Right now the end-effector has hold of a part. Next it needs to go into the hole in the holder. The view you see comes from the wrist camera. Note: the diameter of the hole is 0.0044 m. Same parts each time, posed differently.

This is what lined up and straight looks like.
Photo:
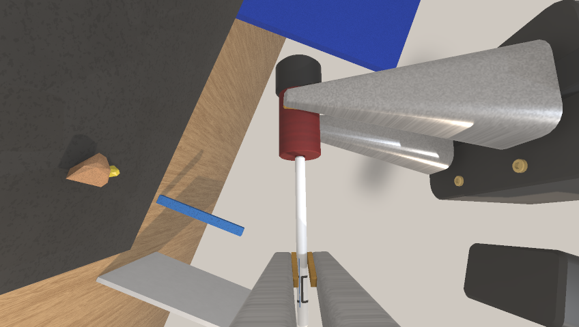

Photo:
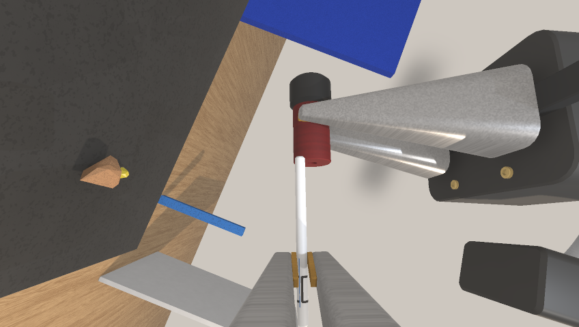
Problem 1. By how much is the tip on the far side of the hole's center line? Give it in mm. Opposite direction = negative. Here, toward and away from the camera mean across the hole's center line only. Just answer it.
-15
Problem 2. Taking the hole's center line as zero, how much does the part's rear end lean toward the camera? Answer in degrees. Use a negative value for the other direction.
0
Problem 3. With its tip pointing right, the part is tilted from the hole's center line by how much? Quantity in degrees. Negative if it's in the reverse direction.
0
